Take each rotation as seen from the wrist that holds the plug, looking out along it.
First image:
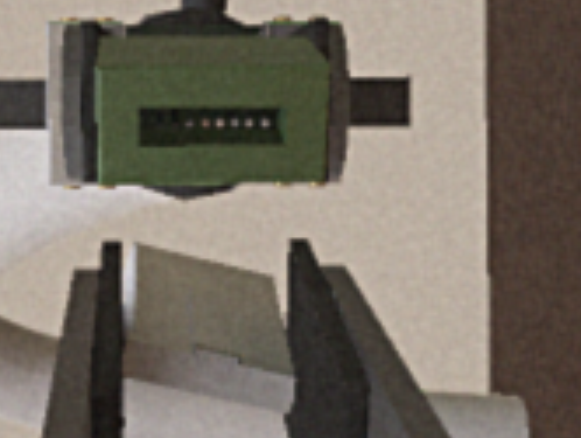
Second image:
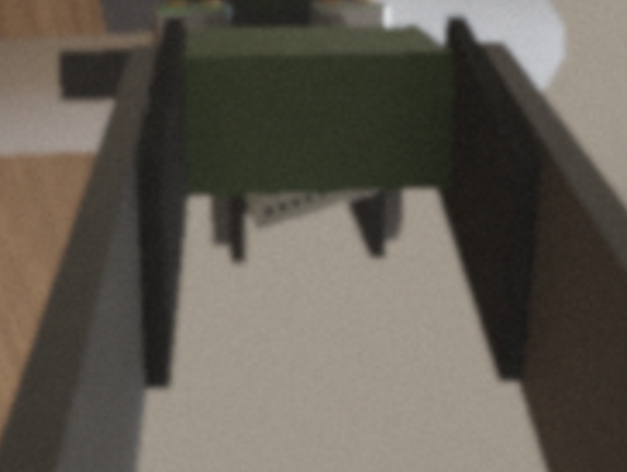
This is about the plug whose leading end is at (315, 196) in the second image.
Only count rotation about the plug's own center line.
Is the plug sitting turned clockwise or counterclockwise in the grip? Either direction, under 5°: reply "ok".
clockwise

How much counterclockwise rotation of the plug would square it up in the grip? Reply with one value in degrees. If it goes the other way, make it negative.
16.4

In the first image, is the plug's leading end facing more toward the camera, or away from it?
away
